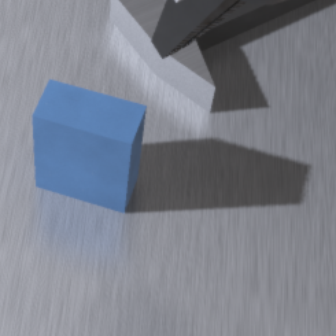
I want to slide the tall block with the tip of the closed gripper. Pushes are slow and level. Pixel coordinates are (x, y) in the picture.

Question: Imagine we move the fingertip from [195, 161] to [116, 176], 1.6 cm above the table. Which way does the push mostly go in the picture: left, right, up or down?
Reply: left

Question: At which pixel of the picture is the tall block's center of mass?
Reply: [88, 148]

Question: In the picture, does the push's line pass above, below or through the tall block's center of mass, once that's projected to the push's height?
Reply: Below it

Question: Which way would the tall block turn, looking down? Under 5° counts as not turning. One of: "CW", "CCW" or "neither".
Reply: CW
